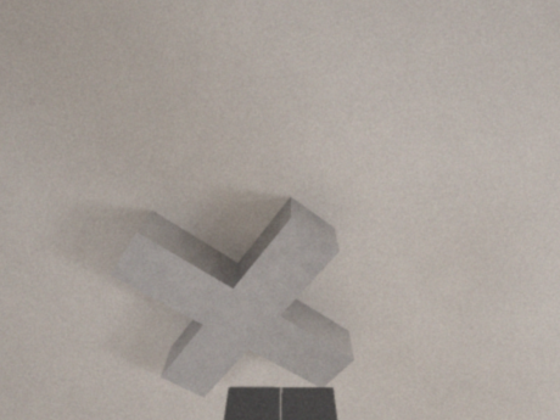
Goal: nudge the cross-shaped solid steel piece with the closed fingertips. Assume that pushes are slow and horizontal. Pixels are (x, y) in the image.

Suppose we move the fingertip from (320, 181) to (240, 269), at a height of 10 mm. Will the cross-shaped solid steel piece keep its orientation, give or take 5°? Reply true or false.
false
